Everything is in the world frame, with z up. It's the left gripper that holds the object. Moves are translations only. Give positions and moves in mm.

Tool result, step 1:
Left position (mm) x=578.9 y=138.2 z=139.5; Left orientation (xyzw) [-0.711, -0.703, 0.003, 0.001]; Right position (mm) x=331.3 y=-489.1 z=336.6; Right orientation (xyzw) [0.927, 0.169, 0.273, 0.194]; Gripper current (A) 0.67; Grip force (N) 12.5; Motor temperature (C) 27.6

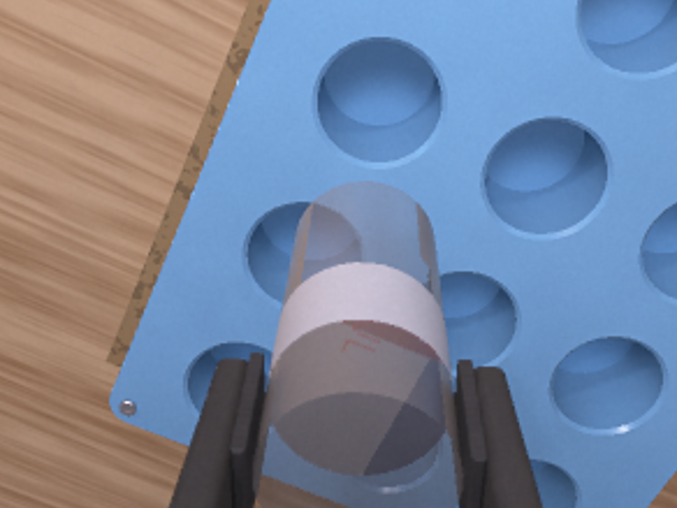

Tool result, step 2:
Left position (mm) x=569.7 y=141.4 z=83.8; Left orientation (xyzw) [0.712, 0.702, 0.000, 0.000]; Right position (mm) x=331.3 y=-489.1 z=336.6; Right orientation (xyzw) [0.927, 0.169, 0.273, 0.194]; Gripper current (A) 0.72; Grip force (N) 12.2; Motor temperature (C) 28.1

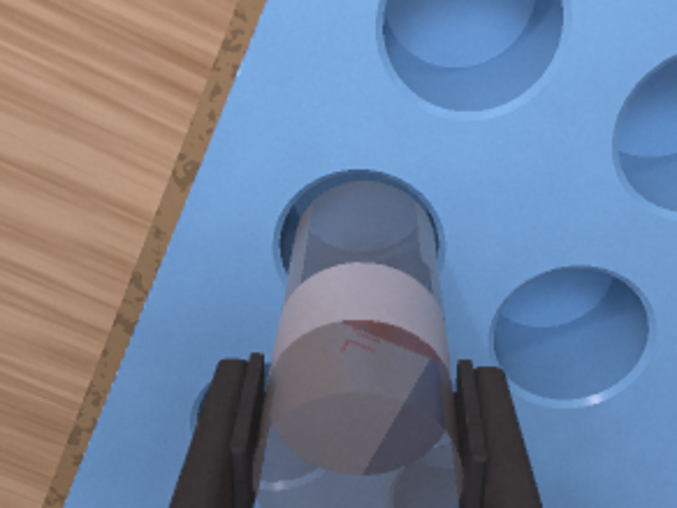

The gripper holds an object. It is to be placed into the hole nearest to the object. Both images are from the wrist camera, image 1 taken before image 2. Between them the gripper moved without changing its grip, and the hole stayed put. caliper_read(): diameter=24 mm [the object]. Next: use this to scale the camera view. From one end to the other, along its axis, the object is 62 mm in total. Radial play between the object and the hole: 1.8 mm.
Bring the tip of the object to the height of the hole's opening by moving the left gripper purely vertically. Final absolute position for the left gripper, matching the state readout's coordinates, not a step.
x=569.7 y=141.4 z=83.6
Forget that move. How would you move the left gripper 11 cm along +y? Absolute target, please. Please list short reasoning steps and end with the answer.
Now at x=569.7 y=141.4 z=83.8
Move by x=0.0 y=110.0 z=0.0
x: 569.7 + 0.0 = 569.7
y: 141.4 + 110.0 = 251.4
z: 83.8 + 0.0 = 83.8
Final answer: x=569.7 y=251.4 z=83.8
